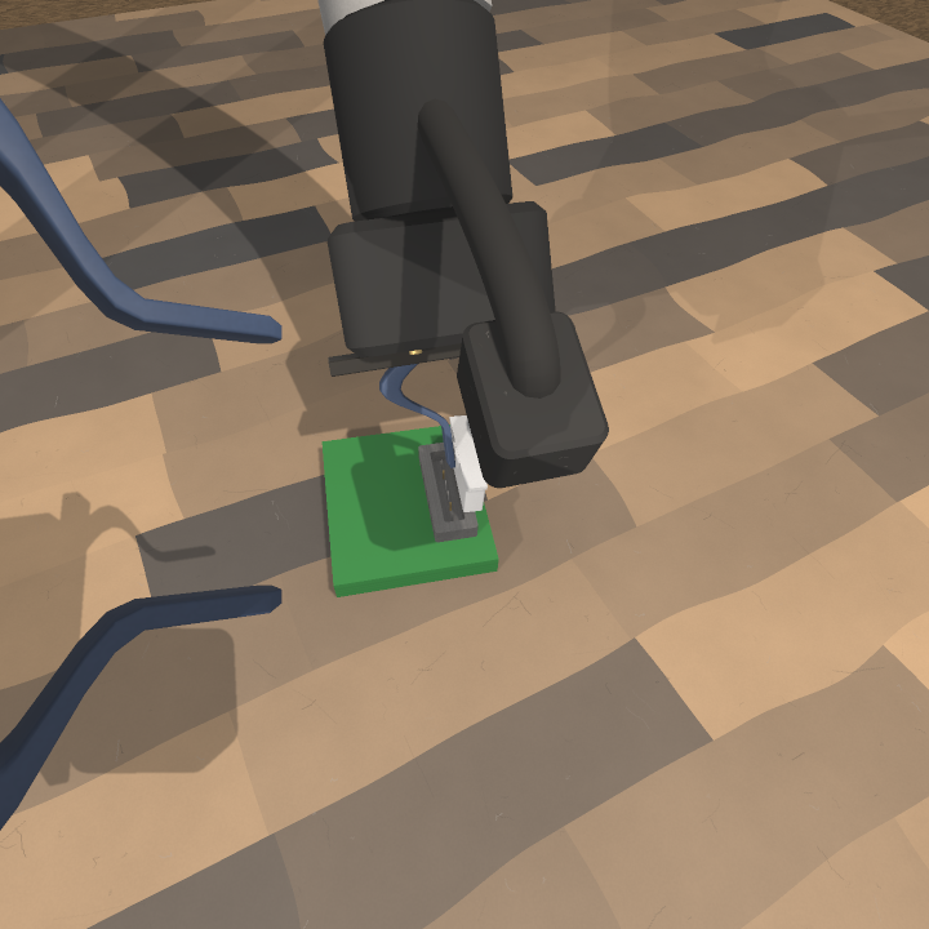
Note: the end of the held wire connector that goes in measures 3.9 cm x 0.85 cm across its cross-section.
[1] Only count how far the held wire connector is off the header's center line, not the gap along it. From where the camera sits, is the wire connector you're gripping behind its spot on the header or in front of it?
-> Behind
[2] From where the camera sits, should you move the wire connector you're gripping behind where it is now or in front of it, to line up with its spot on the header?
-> In front
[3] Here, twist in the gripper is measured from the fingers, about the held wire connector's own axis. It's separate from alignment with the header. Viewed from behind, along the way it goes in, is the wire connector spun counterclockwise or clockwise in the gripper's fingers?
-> clockwise
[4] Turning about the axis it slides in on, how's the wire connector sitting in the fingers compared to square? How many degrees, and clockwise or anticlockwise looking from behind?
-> 4 degrees clockwise
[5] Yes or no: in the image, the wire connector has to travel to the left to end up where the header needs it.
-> Yes
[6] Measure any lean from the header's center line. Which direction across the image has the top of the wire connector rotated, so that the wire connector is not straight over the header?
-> Right
